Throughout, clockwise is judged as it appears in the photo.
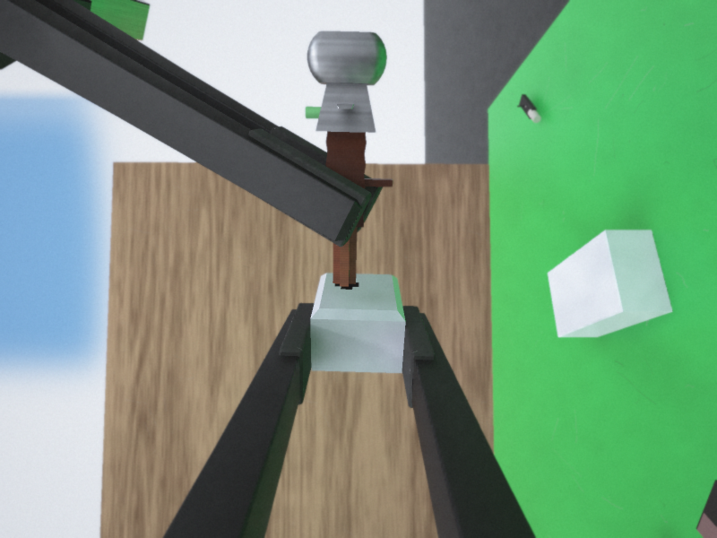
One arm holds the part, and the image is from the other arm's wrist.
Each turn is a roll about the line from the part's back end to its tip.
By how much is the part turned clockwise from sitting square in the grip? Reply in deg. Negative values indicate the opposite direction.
-16.6
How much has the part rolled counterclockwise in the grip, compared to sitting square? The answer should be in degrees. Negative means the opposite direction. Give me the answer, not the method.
16.6
